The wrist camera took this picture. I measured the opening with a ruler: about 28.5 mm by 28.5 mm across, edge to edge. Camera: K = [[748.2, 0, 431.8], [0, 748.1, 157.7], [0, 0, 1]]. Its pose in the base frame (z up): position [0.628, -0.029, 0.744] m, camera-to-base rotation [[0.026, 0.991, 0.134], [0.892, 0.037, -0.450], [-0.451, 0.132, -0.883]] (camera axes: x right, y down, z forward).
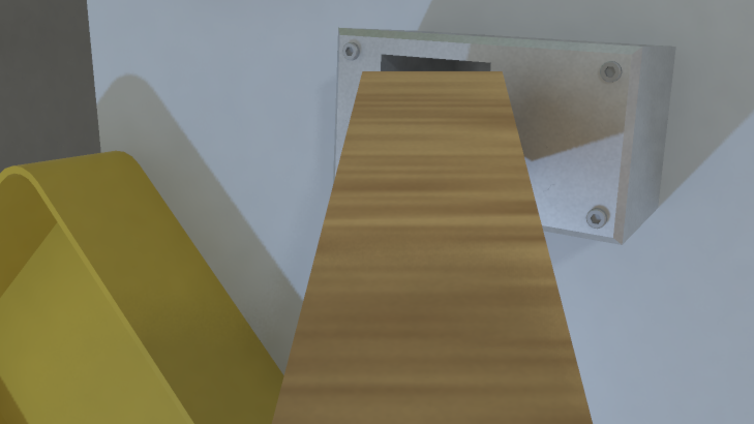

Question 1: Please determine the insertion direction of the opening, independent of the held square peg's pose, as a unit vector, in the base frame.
[0.00, 0.00, -1.00]
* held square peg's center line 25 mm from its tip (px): (432, 192)
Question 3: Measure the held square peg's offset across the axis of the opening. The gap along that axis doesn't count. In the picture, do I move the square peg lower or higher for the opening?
Move it higher in the picture.
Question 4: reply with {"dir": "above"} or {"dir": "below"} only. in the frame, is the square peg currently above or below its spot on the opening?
{"dir": "below"}
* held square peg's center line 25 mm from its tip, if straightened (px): (369, 149)
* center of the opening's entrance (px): (430, 119)
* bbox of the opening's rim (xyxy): [376, 54, 491, 187]
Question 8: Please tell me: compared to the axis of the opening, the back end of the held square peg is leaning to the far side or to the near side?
near side
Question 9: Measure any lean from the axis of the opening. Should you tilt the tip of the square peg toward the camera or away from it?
toward
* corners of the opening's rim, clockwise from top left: (381, 54), (491, 62), (482, 187), (376, 170)
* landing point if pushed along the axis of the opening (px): (468, 126)
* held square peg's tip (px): (432, 135)
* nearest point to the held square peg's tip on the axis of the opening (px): (391, 126)
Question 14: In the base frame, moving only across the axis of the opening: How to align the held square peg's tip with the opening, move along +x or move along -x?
-x
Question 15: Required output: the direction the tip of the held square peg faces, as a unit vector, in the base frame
[-0.31, -0.42, -0.85]
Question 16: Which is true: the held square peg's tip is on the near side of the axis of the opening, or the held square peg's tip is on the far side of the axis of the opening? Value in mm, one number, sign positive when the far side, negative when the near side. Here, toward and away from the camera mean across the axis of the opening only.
-9.3
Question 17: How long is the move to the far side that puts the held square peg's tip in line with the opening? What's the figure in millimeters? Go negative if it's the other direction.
9.3
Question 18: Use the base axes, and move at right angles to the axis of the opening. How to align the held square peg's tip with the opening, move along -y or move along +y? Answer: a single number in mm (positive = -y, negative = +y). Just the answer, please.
9.8
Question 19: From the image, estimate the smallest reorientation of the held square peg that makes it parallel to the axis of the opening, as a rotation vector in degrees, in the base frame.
[25, -19, 0]
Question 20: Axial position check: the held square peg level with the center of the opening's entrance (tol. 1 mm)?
no
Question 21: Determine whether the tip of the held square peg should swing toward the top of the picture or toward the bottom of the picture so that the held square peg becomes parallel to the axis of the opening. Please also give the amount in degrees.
down, 23°
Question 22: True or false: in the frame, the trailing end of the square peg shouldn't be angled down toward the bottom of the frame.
True
